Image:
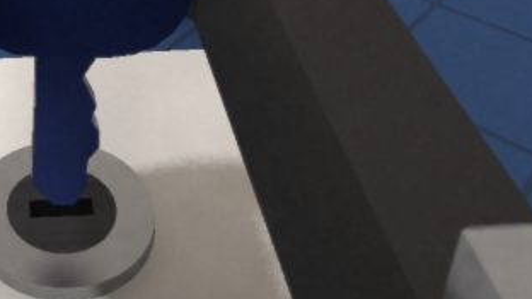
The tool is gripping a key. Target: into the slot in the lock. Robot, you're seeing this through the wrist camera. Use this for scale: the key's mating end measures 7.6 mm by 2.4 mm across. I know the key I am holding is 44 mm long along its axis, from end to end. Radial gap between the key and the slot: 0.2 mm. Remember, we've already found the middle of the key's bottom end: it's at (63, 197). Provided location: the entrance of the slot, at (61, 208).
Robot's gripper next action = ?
Tilt the key's upper end 3 deg left and 4 deg towards the camera, pivoting on its leading end. Move the key 4.2 mm away from the camera. Then guide it straight in.
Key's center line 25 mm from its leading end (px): (73, 14)
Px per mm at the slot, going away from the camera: 6.4
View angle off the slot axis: 42 deg
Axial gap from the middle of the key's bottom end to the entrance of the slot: 6.4 mm
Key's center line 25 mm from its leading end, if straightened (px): (59, 23)
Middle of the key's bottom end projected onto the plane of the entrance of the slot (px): (63, 235)
